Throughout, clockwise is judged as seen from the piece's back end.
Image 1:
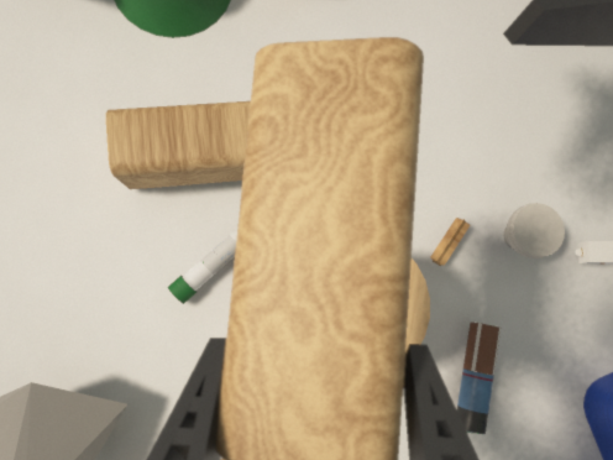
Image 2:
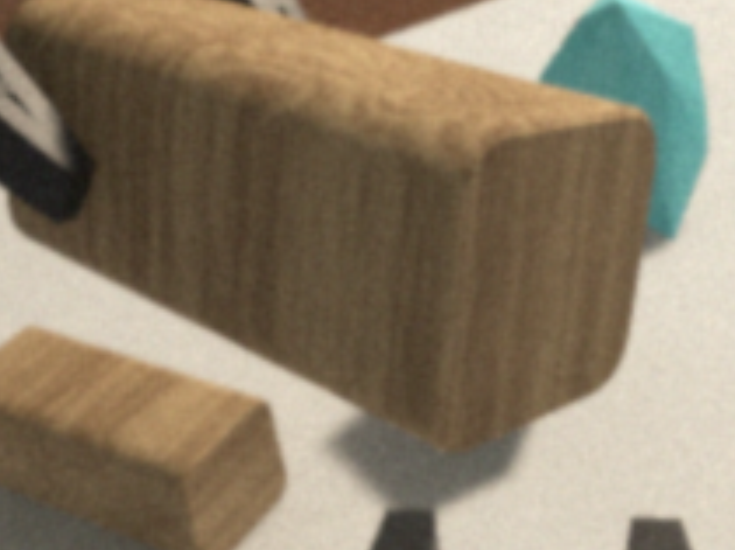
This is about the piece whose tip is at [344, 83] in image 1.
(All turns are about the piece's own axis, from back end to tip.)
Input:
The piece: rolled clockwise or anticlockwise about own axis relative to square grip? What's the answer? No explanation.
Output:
Anticlockwise
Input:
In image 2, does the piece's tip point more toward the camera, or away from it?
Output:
Toward
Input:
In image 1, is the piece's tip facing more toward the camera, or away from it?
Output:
Away
